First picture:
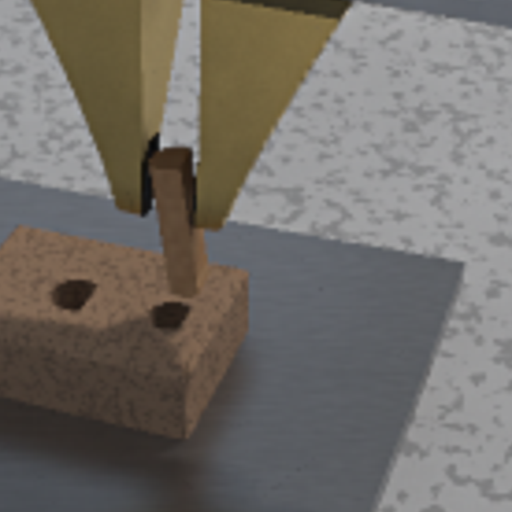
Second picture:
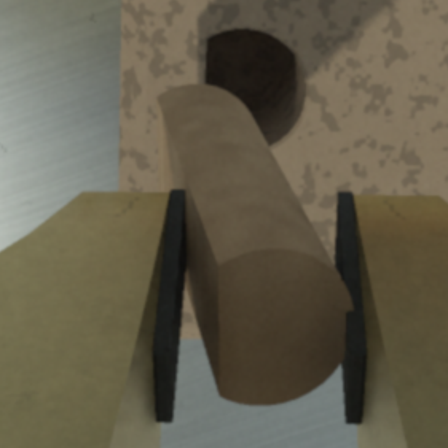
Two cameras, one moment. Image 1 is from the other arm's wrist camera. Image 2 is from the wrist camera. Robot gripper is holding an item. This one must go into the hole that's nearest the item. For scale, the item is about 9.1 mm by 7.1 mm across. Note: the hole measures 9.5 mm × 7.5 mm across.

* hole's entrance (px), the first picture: [171, 315]
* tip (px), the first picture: [191, 284]
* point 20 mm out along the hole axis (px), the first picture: [169, 231]
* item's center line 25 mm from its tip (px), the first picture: [175, 175]
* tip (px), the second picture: [194, 147]
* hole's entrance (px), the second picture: [242, 92]
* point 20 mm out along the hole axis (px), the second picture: [259, 190]
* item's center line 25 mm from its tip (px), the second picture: [256, 298]
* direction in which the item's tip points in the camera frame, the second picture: [-0.20, -0.44, 0.88]
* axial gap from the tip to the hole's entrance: 7 mm
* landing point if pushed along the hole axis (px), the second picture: [192, 115]
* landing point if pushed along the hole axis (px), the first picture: [192, 313]

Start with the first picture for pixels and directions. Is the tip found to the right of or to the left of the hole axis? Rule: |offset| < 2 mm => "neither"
right

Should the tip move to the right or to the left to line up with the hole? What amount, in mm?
left, 4 mm

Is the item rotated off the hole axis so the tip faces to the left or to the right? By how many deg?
right, 6°

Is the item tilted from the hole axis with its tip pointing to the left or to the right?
right

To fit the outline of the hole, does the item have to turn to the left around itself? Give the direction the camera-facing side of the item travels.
yes

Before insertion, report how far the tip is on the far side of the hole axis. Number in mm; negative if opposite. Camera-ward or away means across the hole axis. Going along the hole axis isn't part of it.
0

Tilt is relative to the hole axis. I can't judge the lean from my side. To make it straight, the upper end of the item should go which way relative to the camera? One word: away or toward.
toward

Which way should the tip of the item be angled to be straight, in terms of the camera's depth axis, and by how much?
Away from the camera, 2°
